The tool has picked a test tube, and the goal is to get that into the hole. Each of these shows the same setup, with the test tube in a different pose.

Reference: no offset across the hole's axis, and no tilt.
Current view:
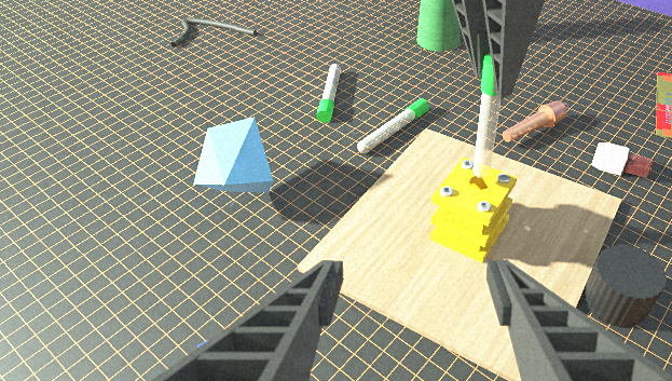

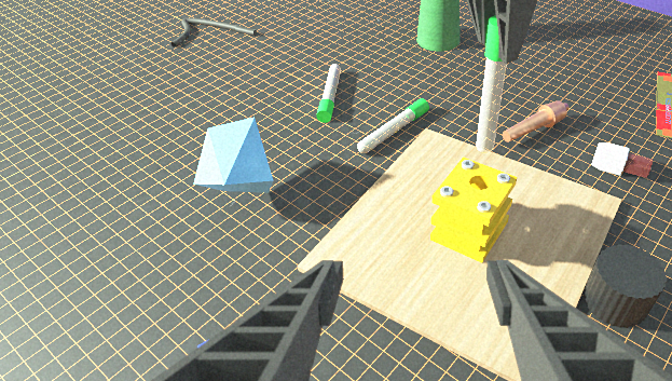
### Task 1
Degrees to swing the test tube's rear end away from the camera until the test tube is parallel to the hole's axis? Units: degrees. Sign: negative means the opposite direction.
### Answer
0
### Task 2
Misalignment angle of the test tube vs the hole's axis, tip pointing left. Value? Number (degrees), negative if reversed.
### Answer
0
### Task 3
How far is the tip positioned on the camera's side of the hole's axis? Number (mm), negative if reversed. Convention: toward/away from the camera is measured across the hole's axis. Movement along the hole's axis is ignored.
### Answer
+0.1
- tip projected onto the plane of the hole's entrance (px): [479, 182]

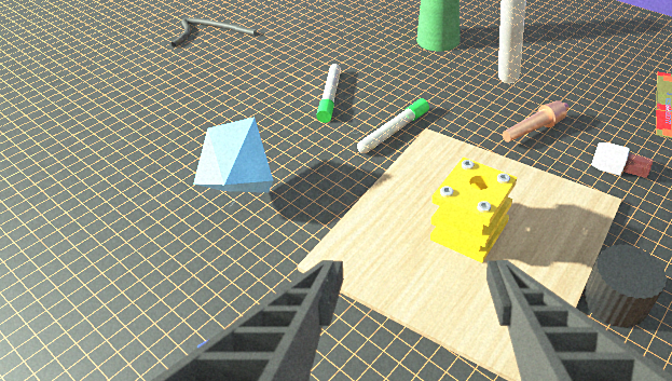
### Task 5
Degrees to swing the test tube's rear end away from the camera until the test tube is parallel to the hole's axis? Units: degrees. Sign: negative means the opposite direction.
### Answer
+4
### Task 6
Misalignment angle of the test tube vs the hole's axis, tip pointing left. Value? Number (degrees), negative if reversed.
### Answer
-5
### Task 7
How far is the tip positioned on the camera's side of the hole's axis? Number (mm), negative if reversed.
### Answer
+11.6
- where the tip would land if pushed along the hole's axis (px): [489, 199]

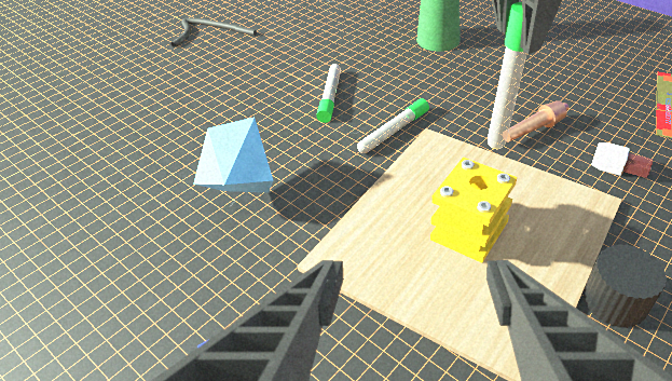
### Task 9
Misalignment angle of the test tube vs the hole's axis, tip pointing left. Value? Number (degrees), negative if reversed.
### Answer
+3
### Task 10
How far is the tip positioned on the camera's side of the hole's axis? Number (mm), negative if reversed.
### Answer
+6.6
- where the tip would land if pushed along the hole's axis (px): [488, 192]

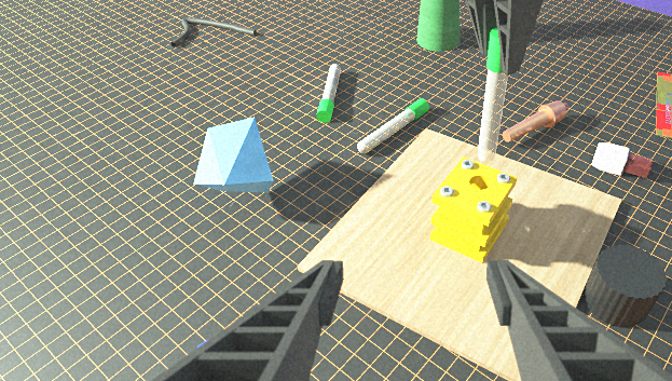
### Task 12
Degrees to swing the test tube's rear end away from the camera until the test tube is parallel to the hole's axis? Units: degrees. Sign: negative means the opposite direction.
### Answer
0
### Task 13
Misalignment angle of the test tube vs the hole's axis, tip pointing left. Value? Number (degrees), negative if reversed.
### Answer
0
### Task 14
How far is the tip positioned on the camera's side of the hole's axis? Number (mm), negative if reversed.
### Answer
+3.1
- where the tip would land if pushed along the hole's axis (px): [481, 186]

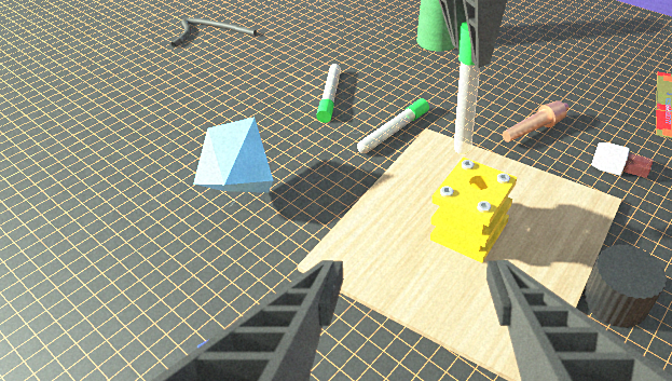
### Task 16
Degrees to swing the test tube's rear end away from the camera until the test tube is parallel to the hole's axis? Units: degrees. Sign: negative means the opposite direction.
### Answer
0
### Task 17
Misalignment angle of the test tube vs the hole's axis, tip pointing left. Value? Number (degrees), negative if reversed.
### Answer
0
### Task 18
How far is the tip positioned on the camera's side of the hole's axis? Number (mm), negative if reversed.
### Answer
-2.0
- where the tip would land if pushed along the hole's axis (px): [459, 177]

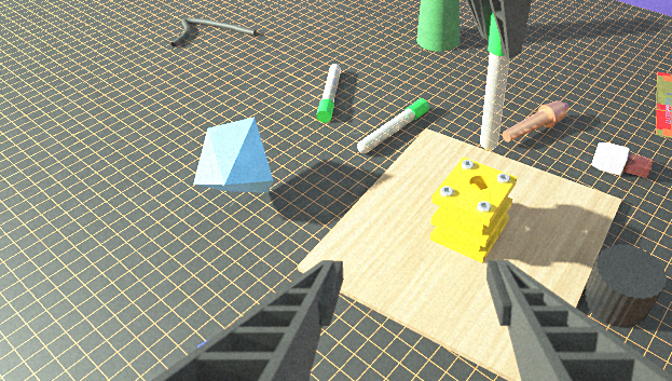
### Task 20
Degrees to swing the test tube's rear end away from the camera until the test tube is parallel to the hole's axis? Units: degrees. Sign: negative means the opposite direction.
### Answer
-1
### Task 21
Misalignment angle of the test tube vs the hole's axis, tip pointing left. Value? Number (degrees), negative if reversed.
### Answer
-1
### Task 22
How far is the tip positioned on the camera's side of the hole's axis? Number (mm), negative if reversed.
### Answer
-0.4
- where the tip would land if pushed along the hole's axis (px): [483, 182]

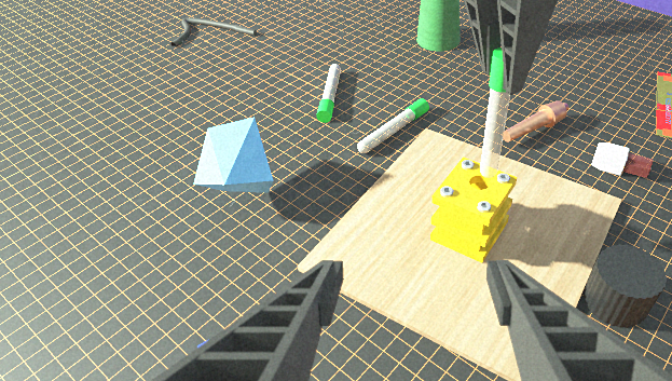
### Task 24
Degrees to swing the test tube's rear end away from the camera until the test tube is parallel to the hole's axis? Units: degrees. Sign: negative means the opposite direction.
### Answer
0
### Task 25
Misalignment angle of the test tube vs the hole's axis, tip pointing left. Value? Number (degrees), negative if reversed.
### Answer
0
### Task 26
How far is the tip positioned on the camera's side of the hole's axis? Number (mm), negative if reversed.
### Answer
+5.5
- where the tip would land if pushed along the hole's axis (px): [485, 190]
